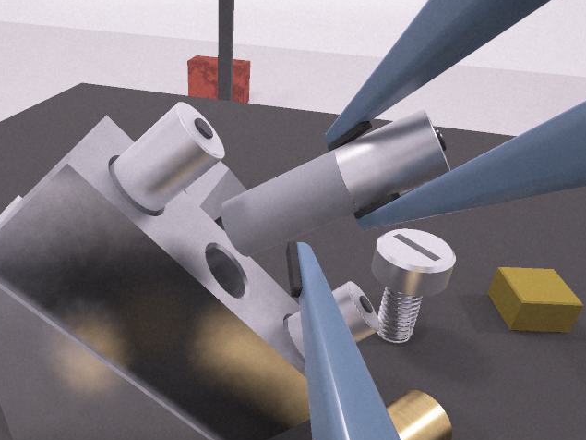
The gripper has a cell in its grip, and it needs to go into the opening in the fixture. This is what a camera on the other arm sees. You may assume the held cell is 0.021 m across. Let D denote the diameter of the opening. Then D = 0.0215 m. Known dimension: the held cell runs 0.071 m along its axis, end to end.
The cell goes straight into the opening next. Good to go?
No. Swing the cell's rear end 11° up in the image, pivoting on its tip. Shift the cell 10 mm down in the image. Then push it straight in.
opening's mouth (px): [228, 270]
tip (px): [236, 229]
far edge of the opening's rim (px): [237, 262]
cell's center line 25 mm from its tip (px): [300, 200]
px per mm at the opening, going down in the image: 2.8
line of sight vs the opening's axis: 64°
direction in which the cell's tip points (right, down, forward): [-0.85, 0.35, 0.40]
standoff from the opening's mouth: 12 mm
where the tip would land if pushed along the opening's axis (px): [211, 247]
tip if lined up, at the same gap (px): [253, 253]
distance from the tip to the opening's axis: 10 mm
